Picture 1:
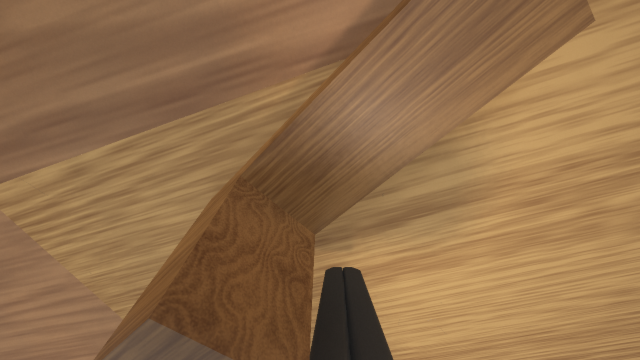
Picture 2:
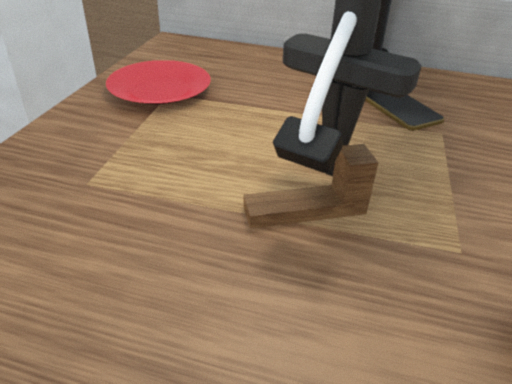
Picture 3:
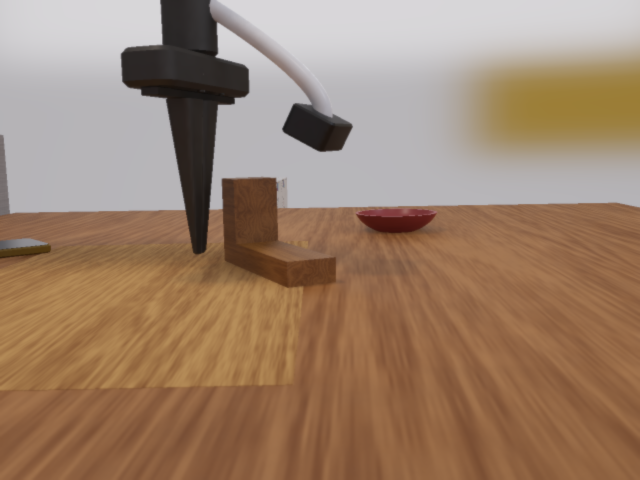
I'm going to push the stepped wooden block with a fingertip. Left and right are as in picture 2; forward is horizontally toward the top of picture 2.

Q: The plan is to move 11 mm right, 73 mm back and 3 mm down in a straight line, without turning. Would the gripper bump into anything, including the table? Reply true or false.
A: true
